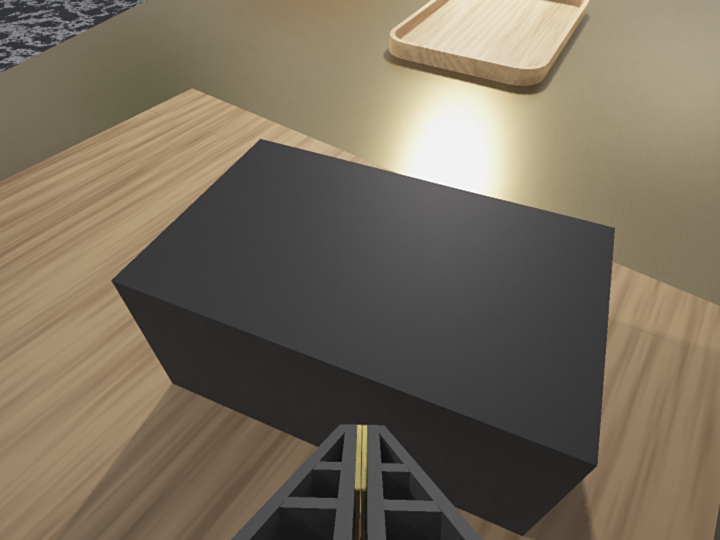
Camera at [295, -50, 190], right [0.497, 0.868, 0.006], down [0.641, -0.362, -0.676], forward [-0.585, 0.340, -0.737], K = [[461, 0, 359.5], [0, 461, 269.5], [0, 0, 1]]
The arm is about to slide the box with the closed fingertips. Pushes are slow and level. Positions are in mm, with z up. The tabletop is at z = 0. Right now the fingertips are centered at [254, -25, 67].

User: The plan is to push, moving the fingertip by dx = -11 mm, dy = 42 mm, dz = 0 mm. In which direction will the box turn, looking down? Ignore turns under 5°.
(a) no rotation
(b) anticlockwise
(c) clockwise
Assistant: b

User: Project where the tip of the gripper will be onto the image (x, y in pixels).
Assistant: [461, 350]
